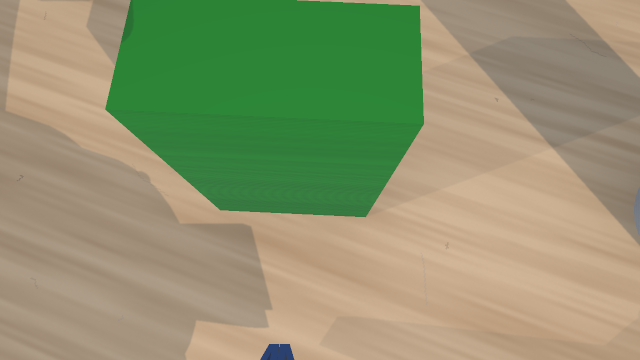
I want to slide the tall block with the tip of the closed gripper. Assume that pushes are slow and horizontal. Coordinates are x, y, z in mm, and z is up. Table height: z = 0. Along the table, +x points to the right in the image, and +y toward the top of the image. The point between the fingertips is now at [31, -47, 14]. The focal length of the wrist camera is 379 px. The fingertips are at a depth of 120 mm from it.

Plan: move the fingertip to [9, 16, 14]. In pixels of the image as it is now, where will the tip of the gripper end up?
[224, 167]

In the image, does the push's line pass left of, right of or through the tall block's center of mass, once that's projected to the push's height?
Left of it

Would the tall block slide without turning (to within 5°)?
No.

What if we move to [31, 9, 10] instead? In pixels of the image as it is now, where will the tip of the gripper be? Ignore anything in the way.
[285, 188]
